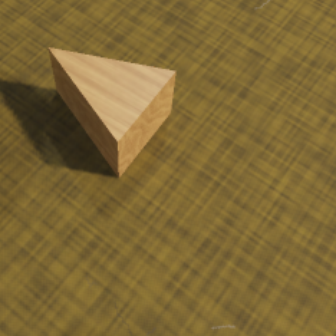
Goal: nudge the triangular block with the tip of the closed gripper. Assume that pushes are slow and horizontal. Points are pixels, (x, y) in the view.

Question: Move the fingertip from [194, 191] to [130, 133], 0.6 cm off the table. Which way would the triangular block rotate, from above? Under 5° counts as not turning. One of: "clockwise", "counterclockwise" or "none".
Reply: none
